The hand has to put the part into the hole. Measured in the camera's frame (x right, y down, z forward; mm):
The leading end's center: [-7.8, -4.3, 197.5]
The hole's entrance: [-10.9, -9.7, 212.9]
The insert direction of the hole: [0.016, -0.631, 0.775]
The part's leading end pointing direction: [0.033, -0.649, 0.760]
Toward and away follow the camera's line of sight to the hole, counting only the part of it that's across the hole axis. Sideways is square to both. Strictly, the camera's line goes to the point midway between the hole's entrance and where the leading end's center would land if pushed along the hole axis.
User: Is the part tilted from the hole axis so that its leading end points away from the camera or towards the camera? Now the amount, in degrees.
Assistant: Towards, 1 degree

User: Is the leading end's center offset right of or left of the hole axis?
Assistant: Right

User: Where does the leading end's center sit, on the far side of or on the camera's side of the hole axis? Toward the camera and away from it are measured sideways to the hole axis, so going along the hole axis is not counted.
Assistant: Camera's side

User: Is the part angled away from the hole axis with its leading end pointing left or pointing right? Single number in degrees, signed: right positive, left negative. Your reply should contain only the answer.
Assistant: +1
